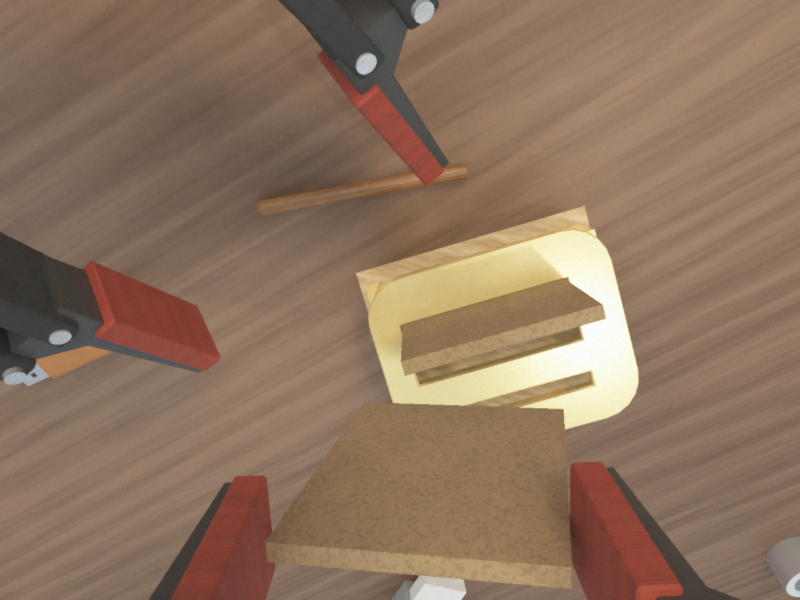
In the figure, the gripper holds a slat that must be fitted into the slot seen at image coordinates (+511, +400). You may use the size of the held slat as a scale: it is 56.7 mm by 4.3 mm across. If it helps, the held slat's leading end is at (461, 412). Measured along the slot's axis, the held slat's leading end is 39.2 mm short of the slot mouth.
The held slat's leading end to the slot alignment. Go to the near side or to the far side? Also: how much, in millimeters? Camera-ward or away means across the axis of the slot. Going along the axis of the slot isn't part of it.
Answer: far side, 16 mm
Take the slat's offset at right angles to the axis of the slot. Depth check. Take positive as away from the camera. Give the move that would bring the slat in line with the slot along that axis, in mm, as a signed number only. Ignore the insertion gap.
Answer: +16
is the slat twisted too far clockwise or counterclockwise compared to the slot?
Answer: clockwise
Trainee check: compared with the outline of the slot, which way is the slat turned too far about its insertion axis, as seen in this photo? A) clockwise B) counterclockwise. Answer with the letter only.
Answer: A
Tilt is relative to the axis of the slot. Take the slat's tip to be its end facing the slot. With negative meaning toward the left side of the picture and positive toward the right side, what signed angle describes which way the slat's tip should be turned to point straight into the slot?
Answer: -12°
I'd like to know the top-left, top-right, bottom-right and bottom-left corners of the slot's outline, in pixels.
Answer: (428, 416), (590, 371), (594, 384), (432, 429)
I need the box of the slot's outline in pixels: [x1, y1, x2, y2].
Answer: [428, 371, 594, 429]
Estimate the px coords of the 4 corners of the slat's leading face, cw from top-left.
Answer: (364, 401), (563, 408), (563, 422), (364, 415)
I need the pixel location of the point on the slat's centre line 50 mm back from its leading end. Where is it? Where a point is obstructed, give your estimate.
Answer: (431, 503)
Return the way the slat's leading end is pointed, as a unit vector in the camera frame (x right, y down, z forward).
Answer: [0.21, -0.23, 0.95]
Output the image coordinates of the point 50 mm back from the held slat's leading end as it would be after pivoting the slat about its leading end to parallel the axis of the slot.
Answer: (478, 494)
